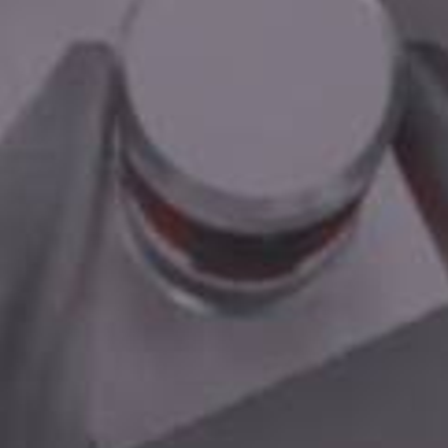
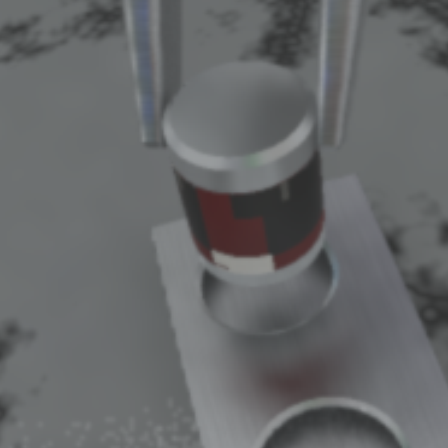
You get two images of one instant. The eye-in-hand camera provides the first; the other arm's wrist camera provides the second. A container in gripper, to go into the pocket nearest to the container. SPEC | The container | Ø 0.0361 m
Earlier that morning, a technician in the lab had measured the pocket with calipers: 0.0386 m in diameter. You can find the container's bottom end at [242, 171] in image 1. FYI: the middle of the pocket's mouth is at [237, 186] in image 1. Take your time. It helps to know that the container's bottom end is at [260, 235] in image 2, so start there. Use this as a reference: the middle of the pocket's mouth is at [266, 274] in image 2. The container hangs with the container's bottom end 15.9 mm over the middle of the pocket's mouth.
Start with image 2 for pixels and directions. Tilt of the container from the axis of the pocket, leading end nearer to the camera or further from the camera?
Further
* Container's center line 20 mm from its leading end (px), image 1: [248, 134]
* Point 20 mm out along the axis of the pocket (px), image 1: [244, 158]
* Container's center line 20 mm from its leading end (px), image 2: [251, 188]
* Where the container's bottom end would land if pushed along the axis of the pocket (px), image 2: [266, 271]
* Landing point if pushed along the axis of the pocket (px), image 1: [237, 192]

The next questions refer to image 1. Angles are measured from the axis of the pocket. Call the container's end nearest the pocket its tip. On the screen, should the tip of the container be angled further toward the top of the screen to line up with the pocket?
Yes
